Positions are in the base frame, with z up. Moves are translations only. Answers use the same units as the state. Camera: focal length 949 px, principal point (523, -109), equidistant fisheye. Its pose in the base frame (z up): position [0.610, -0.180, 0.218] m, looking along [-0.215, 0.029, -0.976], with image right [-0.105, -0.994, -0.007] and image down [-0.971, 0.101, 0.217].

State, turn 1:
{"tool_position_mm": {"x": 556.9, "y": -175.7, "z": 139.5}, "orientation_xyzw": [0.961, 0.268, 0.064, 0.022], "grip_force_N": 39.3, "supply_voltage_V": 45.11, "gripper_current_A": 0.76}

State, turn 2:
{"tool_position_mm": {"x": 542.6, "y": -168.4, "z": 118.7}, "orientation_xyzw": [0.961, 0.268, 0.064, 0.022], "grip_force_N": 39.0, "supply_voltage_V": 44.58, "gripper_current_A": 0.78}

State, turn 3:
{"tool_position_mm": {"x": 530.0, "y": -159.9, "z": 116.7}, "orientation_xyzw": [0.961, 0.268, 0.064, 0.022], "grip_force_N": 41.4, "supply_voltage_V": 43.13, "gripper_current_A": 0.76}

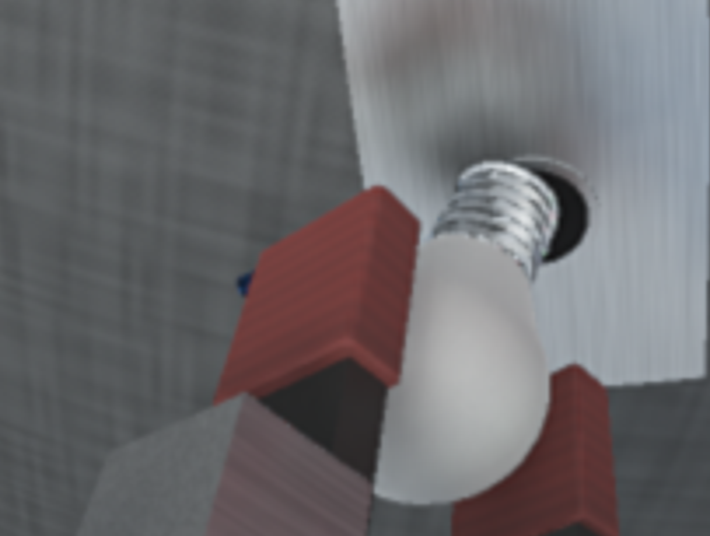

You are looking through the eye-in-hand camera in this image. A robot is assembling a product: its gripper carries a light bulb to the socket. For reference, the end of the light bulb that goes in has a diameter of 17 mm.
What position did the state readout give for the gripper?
{"x": 530.0, "y": -159.9, "z": 116.7}
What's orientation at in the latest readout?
[0.961, 0.268, 0.064, 0.022]
